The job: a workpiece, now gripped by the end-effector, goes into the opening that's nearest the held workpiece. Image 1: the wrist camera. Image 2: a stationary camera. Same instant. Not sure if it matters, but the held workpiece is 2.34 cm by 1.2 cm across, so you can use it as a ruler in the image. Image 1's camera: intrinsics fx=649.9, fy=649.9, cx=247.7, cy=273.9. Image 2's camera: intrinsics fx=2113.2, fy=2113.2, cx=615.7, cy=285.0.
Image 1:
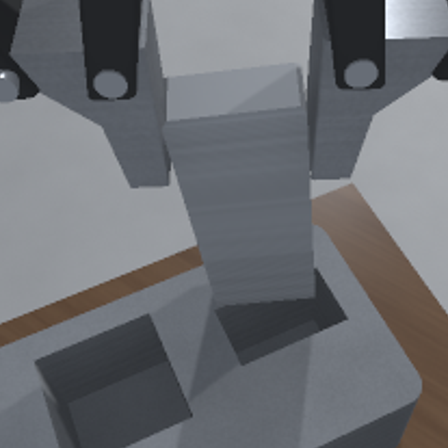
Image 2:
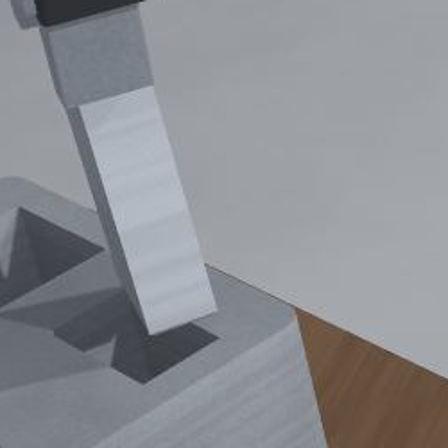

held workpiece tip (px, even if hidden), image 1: (264,282)
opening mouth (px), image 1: (280,314)
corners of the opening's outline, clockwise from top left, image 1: (214,310), (316,267), (348,319), (241,366)
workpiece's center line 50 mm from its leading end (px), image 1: (240,139)
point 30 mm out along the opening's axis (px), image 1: (277,242)
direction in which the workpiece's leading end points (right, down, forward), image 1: [0.11, 0.52, 0.85]
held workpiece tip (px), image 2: (168,298)
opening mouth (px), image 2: (133,335)
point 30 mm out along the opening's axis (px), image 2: (90,184)
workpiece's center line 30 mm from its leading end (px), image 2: (122,145)
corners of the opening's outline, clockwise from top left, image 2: (48,332), (124,288), (220,337), (143,384)
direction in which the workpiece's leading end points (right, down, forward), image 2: [0.15, 0.85, 0.50]
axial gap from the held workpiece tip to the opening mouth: 2.7 mm
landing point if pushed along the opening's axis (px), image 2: (171,311)
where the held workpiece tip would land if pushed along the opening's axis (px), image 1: (265,288)
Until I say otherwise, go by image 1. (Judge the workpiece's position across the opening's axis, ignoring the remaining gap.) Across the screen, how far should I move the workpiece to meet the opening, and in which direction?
3.4 mm to the right
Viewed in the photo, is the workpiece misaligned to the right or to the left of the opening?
Left
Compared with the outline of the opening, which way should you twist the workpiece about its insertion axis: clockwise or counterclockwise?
Twist it counterclockwise.
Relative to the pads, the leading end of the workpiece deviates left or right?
right
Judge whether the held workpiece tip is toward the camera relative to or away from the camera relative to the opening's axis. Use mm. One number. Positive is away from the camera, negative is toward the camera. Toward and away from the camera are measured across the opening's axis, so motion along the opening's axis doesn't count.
7.7
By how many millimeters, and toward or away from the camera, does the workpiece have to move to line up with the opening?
7.7 mm toward the camera.
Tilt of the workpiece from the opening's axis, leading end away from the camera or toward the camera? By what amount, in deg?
away, 1 degree
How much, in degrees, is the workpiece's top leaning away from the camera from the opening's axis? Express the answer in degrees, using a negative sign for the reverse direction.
-1
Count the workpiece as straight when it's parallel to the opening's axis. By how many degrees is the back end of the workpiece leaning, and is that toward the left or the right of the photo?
3°, toward the left.
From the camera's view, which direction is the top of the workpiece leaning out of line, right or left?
Left
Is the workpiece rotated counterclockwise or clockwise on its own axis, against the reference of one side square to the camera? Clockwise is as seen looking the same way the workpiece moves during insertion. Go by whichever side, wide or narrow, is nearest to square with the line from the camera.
clockwise
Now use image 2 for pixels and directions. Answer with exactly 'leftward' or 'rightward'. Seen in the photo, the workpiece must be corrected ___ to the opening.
leftward
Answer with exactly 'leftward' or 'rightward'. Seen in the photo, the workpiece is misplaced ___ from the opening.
rightward
